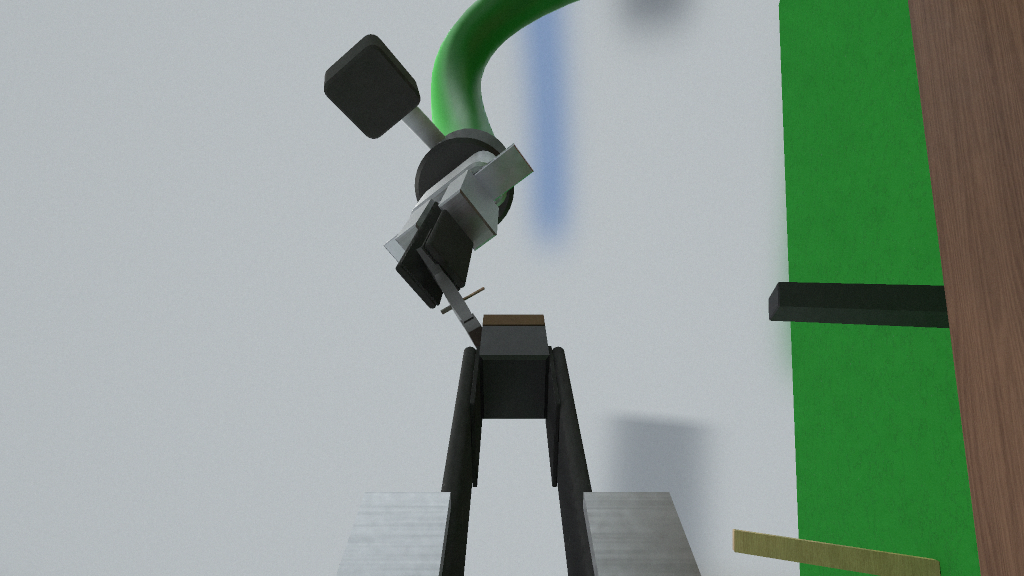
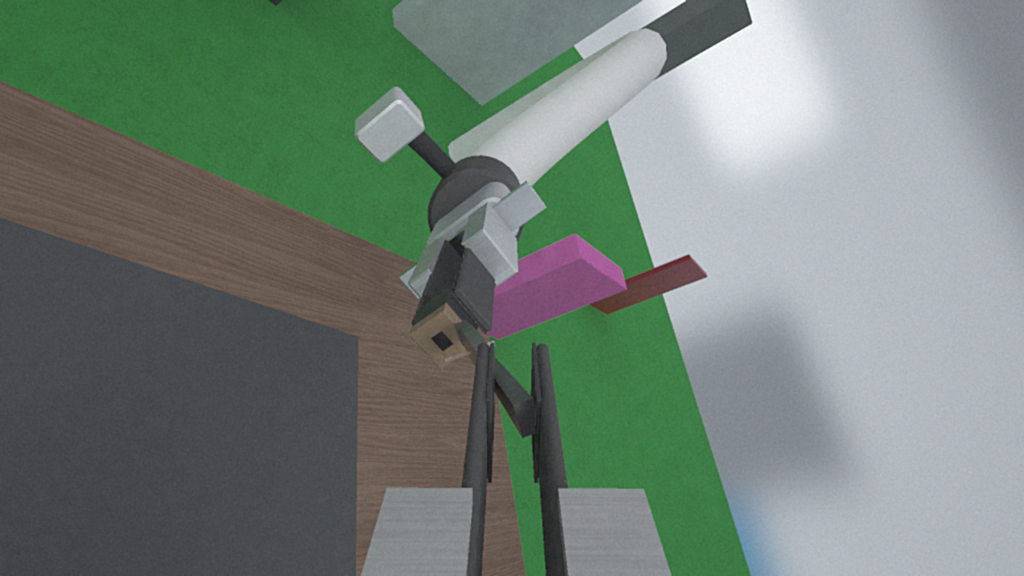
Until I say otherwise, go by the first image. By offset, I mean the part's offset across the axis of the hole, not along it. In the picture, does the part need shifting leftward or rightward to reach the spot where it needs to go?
It needs shifting rightward.
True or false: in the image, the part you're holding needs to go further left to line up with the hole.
False
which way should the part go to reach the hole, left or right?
right
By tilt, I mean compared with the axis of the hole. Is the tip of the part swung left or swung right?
It's swung right.
